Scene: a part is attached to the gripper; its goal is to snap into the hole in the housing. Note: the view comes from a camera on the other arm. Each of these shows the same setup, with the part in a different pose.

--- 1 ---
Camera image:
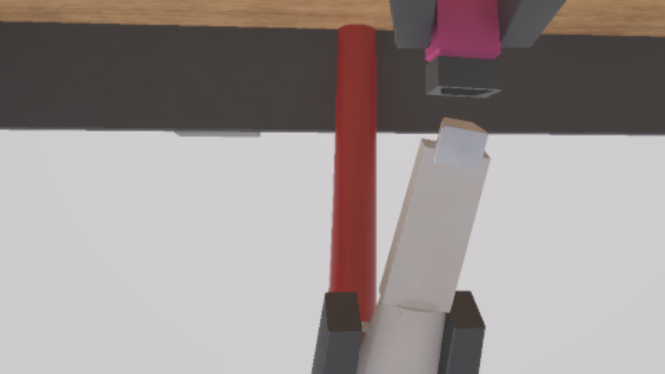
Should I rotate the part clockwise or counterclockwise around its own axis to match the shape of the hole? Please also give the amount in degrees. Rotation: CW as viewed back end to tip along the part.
1 deg clockwise
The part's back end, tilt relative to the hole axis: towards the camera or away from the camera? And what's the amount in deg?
25 deg away
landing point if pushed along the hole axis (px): [461, 94]

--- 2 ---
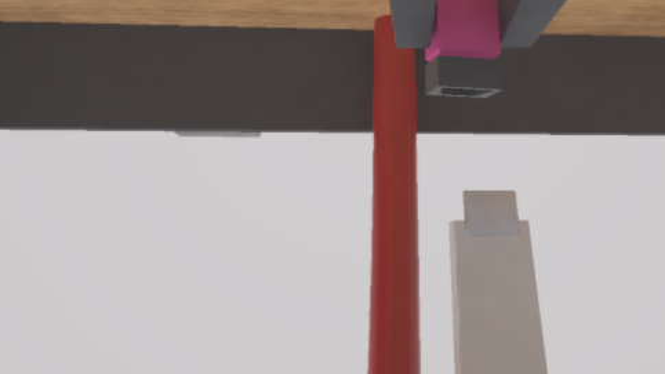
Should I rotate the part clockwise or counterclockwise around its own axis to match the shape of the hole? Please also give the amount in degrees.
6 deg clockwise
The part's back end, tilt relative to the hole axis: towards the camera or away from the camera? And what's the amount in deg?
7 deg towards
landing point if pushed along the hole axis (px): [482, 90]

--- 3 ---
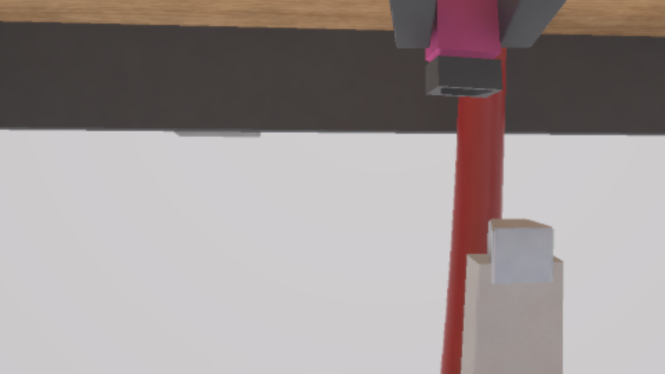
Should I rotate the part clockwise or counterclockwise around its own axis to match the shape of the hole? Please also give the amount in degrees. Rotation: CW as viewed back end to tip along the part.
2 deg counterclockwise
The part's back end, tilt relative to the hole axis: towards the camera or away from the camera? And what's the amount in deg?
12 deg away
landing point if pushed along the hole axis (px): [508, 67]

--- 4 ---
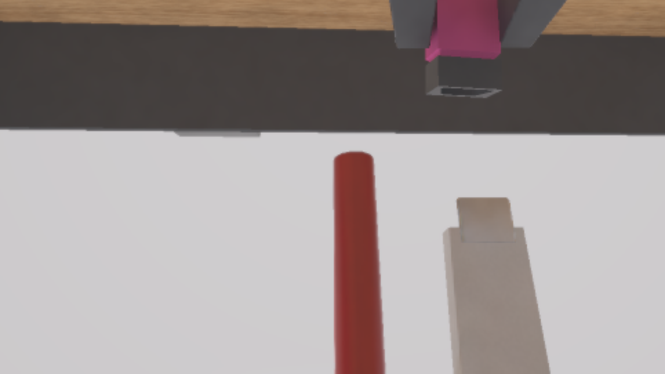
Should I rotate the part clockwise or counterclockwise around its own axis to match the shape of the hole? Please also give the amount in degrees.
2 deg clockwise
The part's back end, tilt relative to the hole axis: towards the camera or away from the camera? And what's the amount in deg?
15 deg towards
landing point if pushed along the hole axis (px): [475, 88]

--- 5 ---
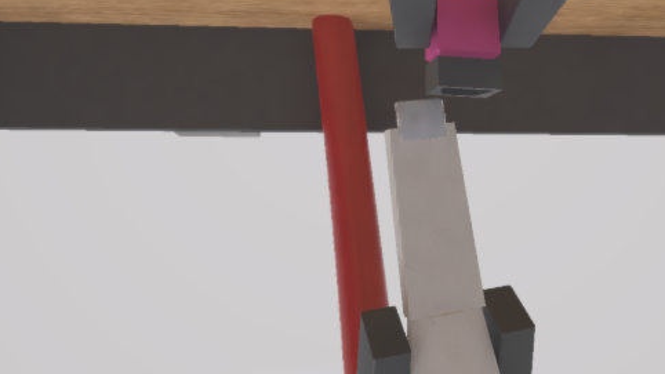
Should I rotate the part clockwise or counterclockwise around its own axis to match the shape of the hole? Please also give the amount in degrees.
0 deg
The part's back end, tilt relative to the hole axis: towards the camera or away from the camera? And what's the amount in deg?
3 deg away
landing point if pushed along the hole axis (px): [415, 95]

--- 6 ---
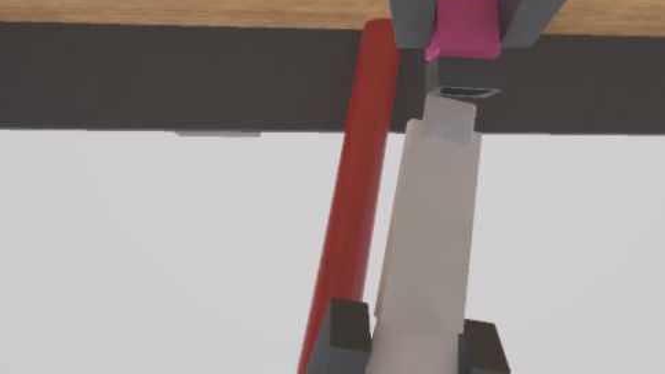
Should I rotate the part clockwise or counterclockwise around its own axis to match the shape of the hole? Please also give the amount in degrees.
0 deg
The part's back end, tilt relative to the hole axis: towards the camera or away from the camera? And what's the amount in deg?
4 deg towards
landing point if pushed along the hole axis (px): [447, 89]
